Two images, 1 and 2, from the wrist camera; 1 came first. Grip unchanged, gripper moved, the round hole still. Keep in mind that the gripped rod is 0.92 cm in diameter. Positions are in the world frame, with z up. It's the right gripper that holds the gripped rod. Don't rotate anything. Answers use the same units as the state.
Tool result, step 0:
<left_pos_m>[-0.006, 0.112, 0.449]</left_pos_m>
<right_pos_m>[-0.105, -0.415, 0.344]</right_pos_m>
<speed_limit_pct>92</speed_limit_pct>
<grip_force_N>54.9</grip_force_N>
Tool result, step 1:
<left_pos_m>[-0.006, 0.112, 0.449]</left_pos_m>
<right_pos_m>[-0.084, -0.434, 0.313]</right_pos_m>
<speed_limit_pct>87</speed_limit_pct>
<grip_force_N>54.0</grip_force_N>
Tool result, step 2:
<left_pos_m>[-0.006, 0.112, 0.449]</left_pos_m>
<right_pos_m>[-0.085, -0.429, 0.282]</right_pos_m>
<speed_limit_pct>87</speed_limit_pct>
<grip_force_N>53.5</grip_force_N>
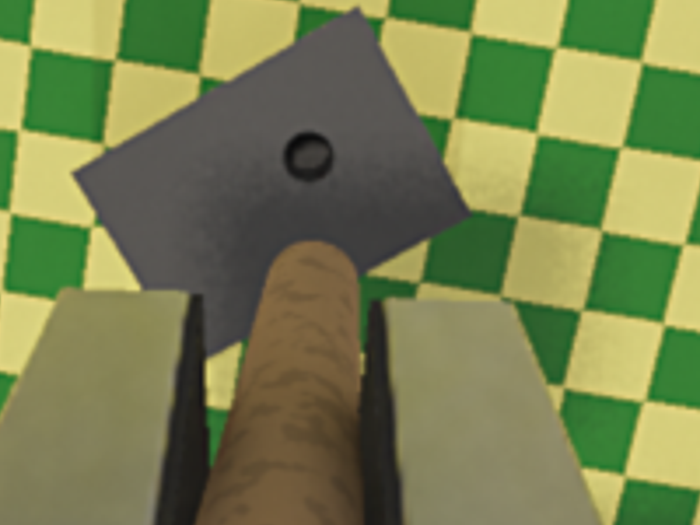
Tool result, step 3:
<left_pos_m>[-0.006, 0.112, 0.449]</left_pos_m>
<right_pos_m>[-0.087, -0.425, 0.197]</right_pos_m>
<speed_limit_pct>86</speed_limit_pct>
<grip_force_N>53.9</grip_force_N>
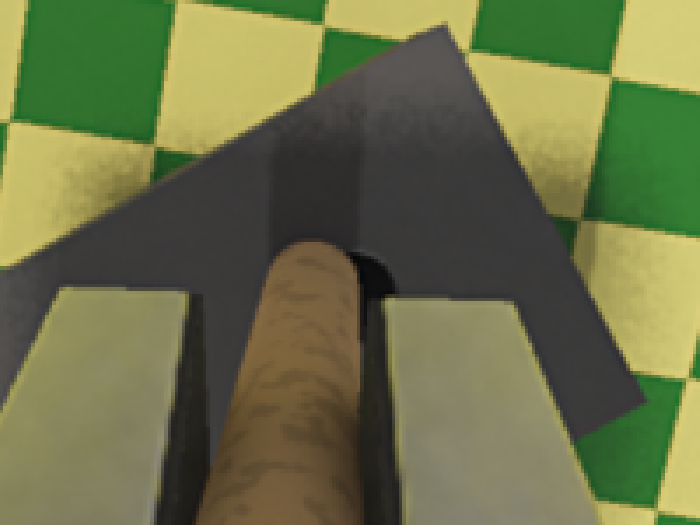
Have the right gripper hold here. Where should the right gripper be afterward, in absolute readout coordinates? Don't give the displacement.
[-0.087, -0.425, 0.197]
